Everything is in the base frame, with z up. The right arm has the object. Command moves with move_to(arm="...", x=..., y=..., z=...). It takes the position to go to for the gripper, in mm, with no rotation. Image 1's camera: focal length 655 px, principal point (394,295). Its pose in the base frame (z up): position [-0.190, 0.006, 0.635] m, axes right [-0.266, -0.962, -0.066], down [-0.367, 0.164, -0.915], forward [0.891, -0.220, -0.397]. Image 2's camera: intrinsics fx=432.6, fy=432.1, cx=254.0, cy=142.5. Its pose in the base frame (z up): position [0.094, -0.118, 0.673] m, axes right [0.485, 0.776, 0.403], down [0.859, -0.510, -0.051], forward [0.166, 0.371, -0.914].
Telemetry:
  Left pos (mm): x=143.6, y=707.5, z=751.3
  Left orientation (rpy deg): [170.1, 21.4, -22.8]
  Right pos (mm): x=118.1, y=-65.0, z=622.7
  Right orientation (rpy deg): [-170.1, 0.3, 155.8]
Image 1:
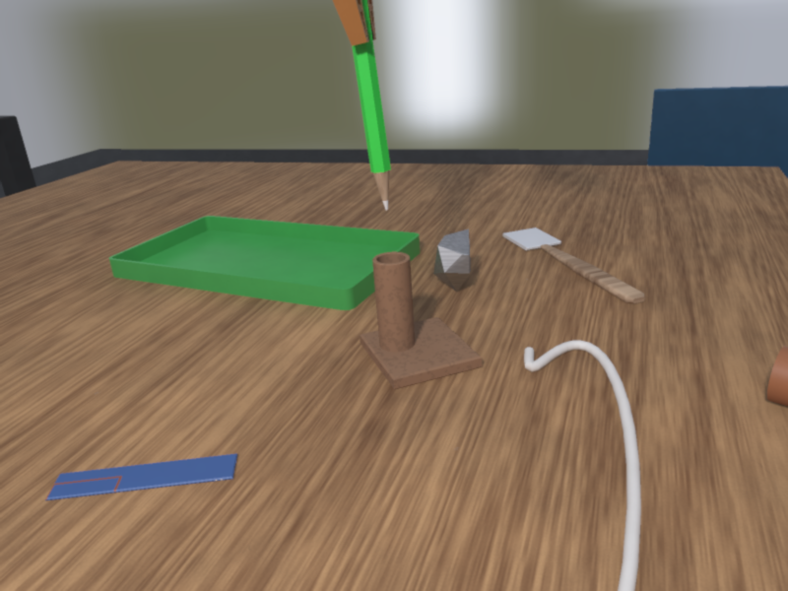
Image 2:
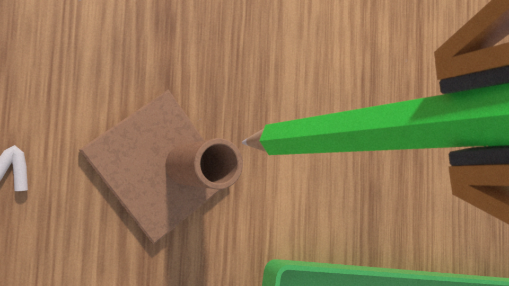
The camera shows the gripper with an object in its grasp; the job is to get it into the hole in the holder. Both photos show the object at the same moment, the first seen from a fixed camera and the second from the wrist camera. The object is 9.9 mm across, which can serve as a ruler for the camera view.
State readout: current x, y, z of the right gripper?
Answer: x=118.1, y=-65.0, z=622.7
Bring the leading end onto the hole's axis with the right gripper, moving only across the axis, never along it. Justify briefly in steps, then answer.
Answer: Now at x=118.1, y=-65.0, z=622.7
Move by x=6.5, y=-2.1, z=0.0
x: 118.1 + 6.5 = 124.6
y: -65.0 - 2.1 = -67.1
z: 622.7 + 0.0 = 622.7
So: move_to(arm="right", x=124.6, y=-67.1, z=622.7)
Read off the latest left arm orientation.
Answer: [170.1, 21.4, -22.8]
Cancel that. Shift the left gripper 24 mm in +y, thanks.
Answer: move_to(arm="left", x=143.6, y=731.5, z=751.3)
